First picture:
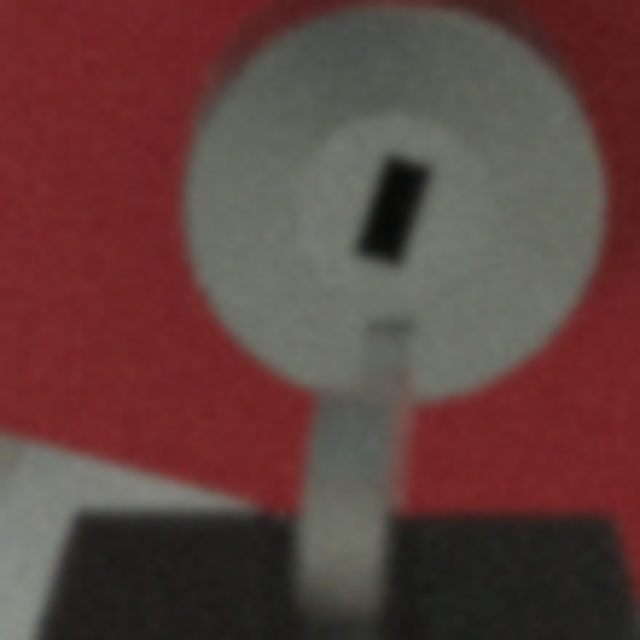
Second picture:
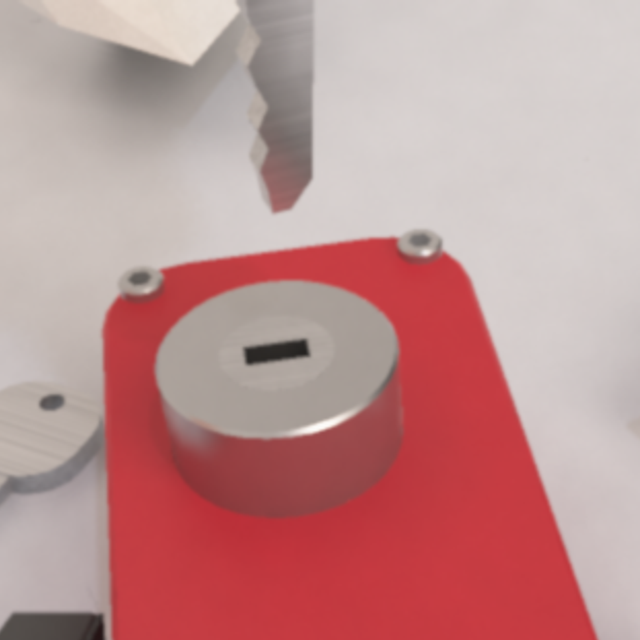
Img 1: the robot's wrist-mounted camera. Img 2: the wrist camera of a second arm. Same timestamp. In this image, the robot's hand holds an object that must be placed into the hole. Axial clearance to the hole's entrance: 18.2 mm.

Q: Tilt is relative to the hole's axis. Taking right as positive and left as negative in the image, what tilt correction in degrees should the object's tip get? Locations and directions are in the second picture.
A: 5°
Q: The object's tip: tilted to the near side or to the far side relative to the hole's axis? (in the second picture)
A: Far side
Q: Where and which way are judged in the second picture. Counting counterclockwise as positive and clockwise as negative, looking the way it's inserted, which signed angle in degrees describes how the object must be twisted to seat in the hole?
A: -17°
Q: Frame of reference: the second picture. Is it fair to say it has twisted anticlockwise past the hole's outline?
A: Yes
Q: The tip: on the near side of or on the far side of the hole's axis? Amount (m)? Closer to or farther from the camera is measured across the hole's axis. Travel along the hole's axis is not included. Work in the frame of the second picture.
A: Far side, 0.0003 m
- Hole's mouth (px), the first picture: (393, 210)
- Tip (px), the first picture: (394, 335)
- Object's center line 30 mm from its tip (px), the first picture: (358, 569)
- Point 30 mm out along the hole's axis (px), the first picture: (406, 375)
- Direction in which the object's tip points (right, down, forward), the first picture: [0.08, -0.37, 0.93]
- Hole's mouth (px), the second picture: (276, 352)
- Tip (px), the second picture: (276, 203)
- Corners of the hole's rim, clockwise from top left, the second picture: (243, 347), (307, 338), (310, 357), (245, 366)
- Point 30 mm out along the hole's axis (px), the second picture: (243, 97)
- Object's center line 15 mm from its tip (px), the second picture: (273, 65)
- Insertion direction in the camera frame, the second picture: [0.05, 0.69, 0.72]
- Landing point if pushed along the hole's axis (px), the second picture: (294, 348)
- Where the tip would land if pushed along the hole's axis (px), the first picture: (387, 239)
